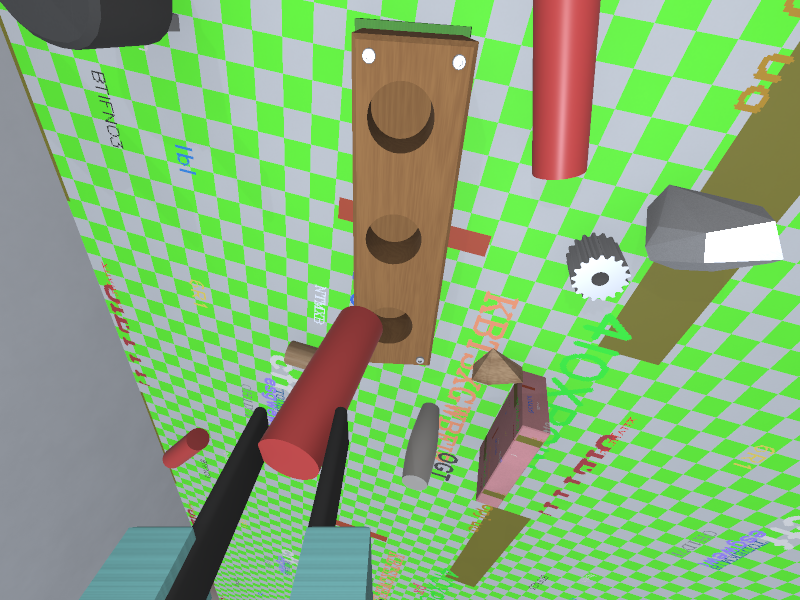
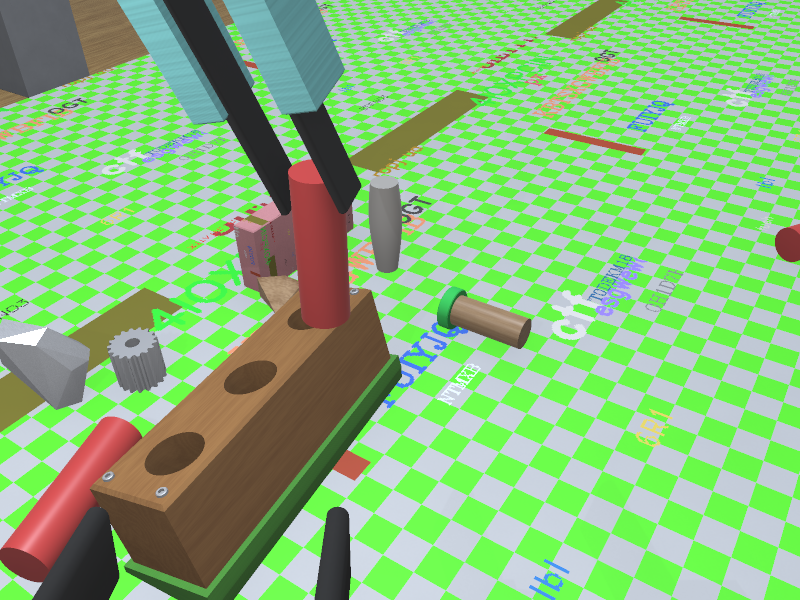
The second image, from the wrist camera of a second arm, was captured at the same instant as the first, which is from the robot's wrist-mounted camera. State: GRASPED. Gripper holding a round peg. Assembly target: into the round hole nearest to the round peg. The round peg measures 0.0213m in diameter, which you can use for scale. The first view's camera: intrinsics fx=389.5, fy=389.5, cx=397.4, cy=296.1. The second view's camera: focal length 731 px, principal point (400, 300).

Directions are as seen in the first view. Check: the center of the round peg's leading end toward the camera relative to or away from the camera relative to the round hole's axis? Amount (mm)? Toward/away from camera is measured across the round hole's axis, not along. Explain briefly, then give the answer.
The first view: tip at (360, 324), round hole at (388, 326)
The second view: tip at (326, 313), round hole at (311, 315)
Let g be the gap along the axis, d the offset away from the first view's camera, and s the offset to the right in the first view
s ≈ -13.0 mm
In the first view it looks -0.1 mm out along the axis: 0.65 g + 0.76 d + 0.04 s = -0.1
In the second view it looks 6.2 mm across the axis (right is positive): 0.72 d - 0.69 s = 6.2
Solving: g = 5.1 mm, d = -3.8 mm
Final answer: 3.8 mm toward

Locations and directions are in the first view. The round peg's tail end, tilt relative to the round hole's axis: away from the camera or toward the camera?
away

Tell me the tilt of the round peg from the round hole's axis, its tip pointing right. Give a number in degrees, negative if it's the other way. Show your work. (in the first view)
Tip at (360, 324)
50 mm back along its center line: (312, 413)
If it were straight, that would be at (347, 417)
The difference has a component of 36.1 px left
At about 2.87 px/mm, that's 36.1 / 2.87 = 12.6 mm
Its tail end leans asin(12.6 / 50) = 15° that way, so its tip points right
Final answer: 15

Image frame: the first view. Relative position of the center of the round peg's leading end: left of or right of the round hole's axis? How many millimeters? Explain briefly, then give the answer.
Tip at (360, 324), round hole at (388, 326)
Gap along the axis ≈ 5.1 mm
Pushed straight in, it lands at (361, 317)
Its miss has a component of 27.9 px left
Scale that way ≈ 2.14 px/mm
Offset = 27.9 / 2.14 = 13.0 mm
Final answer: 13.0 mm left

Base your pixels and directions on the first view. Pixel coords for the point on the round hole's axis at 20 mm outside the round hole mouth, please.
(387, 356)

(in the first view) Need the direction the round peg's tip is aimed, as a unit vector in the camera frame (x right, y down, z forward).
[0.26, -0.57, 0.78]

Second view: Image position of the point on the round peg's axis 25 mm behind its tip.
(322, 265)

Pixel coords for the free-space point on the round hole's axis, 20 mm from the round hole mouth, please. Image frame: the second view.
(298, 277)

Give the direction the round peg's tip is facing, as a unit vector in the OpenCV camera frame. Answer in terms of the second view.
[-0.01, 0.81, 0.59]

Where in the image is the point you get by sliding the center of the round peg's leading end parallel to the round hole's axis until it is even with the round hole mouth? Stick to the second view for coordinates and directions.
(329, 323)

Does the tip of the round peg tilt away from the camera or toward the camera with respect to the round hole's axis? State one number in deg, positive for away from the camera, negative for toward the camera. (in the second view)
9

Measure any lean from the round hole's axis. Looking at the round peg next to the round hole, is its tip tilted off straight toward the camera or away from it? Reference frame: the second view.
Its tip is tilted off away from the camera.
